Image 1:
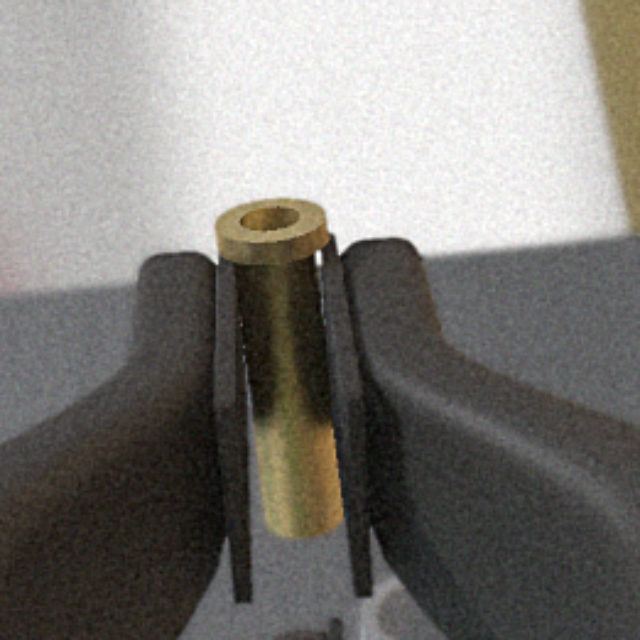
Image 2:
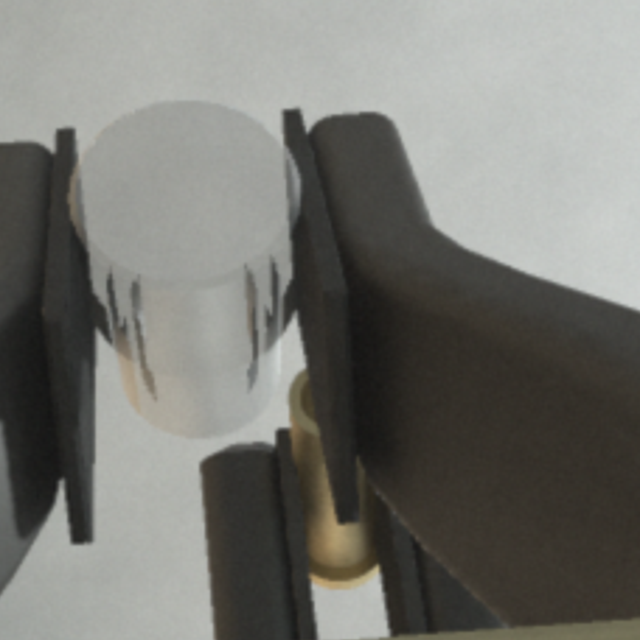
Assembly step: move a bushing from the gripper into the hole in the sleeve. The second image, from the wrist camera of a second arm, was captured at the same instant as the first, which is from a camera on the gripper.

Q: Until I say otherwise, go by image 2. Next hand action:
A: Swing the bushing's rear end 2° left, pivoting on its tip. Move the bushing 10.1 mm left and 2.3 mm closer to the camera. Then guide it straight in.
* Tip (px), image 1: (304, 515)
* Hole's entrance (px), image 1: (428, 613)
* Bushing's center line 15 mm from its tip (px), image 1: (287, 363)
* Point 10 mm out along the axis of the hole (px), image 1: (424, 517)
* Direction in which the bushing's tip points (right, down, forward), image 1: [0.13, 0.94, 0.32]
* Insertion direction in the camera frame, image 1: [0.09, 0.94, 0.33]
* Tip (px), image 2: (330, 398)
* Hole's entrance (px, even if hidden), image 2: (199, 365)
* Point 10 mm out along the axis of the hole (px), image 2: (205, 425)
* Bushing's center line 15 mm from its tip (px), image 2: (334, 479)
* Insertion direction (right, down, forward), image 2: [-0.09, -0.65, -0.75]
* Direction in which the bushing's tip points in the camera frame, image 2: [-0.13, -0.65, -0.75]
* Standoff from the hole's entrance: 9.9 mm
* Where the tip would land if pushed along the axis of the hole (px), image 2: (332, 337)
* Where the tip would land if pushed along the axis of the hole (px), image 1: (311, 609)

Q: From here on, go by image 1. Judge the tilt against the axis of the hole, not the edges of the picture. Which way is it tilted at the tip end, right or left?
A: right
